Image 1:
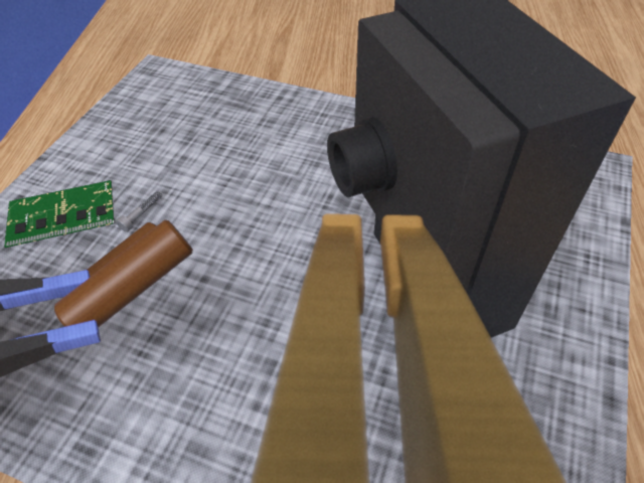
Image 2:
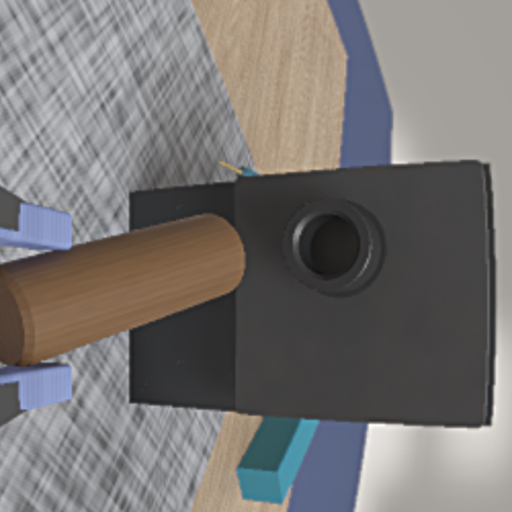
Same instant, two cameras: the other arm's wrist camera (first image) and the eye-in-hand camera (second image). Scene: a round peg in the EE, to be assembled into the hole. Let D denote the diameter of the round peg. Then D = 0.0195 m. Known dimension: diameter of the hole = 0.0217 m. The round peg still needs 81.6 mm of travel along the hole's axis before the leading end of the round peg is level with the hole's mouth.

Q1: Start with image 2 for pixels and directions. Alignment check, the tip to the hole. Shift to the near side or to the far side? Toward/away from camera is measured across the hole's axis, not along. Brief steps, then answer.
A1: Image 2: tip at (215, 253), hole at (326, 244)
Image 1: tip at (180, 234), hole at (339, 165)
Let g be the gap along the axis, d the offset away from image 2's camera, and s the offset downward in image 2
s ≈ 10.0 mm
In image 2 it looks 24.3 mm out along the axis: 0.28 g + 0.96 d - 0.07 s = 24.3
In image 1 it looks 77.1 mm out along the axis: 0.96 g + 0.26 d - 0.15 s = 77.1
Solving: g = 81.2 mm, d = 2.3 mm
Final answer: Near side
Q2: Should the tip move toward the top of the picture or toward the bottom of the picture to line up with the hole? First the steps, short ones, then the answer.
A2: Tip at (215, 253), hole at (326, 244)
Gap along the axis ≈ 81.6 mm
Pushed straight in, it lands at (312, 270)
Its miss has a component of 28.8 px toward the bottom of the picture
Scale that way ≈ 2.87 px/mm
Offset = 28.8 / 2.87 = 10.0 mm
Final answer: Up
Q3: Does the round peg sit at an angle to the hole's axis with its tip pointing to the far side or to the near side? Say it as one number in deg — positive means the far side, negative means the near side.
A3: -12
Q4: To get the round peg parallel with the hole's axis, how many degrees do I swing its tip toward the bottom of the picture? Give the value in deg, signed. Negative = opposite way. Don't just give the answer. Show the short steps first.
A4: Tip at (215, 253)
50 mm back along its center line: (45, 305)
If it were straight, that would be at (93, 233)
The difference has a component of 85.3 px toward the bottom of the picture
At about 5.51 px/mm, that's 85.3 / 5.51 = 15.5 mm
Its back end leans asin(15.5 / 50) = 18° that way, so its tip points toward the top of the picture
Final answer: +18
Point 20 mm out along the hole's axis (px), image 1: (300, 176)
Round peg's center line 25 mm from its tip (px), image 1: (135, 270)
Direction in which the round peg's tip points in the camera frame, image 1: [0.76, -0.63, 0.15]
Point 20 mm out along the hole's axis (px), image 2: (309, 238)
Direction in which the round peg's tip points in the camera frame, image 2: [0.75, -0.25, 0.61]
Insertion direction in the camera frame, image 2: [0.57, 0.00, 0.82]
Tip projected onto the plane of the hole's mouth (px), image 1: (346, 185)
